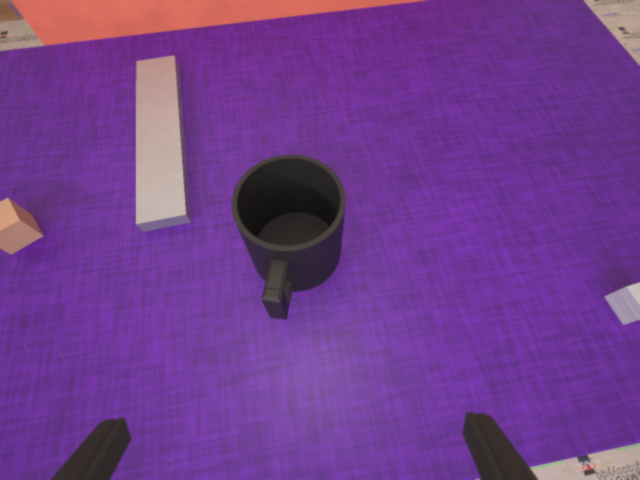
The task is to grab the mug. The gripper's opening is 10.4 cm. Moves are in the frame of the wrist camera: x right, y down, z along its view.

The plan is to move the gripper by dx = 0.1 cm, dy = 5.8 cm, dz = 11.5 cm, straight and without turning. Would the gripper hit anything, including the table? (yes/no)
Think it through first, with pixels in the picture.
Path of the gripper's tip: (296, 424) to (309, 423)
Height above the table: 14.8 cm to 1.9 cm
Nothing is in the way.
Answer: no

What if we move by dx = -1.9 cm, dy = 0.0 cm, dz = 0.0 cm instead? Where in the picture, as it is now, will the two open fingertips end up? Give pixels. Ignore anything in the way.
(69, 427) and (403, 422)

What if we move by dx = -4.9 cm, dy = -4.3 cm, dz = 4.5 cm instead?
(69, 275) and (309, 271)

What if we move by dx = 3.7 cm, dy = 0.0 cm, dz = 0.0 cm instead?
(249, 427) and (583, 422)

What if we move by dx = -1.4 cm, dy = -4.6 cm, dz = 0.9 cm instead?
(100, 276) and (410, 271)

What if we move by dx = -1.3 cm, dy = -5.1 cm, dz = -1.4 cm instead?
(56, 267) and (437, 261)

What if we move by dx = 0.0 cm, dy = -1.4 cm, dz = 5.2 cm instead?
(189, 336) and (417, 332)
